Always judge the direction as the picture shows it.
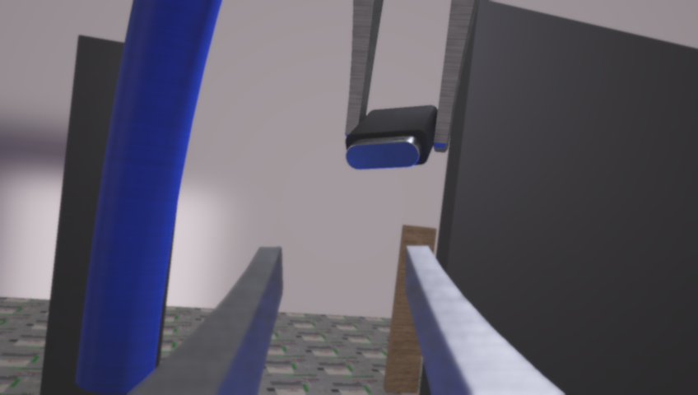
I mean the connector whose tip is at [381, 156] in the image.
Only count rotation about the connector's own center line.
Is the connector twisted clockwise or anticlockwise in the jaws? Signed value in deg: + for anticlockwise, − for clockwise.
9
